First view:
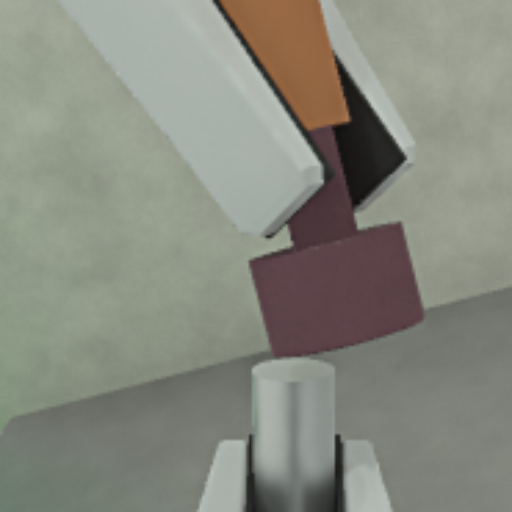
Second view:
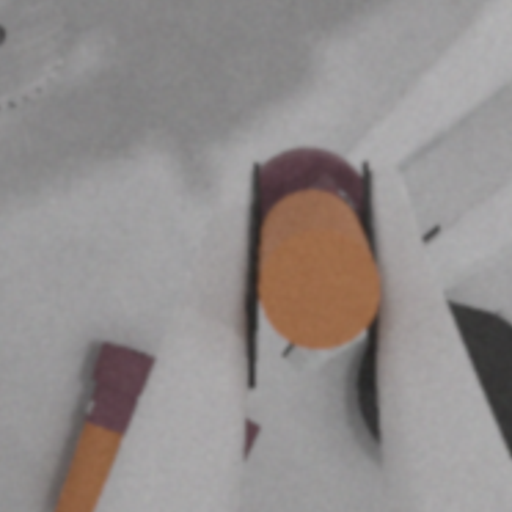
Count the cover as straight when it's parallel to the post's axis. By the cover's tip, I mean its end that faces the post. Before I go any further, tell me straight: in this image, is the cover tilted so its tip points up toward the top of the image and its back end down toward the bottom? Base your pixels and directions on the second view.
Yes
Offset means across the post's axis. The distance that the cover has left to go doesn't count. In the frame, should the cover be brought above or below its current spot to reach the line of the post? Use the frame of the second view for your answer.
Below
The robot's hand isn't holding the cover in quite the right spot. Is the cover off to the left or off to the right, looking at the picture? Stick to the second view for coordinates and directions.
It's off to the left.
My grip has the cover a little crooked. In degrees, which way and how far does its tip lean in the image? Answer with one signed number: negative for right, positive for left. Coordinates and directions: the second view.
1.7°
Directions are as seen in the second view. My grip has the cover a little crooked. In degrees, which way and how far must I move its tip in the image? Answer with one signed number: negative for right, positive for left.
-1.7°
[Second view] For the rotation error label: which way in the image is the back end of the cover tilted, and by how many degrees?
Right, 1.7°
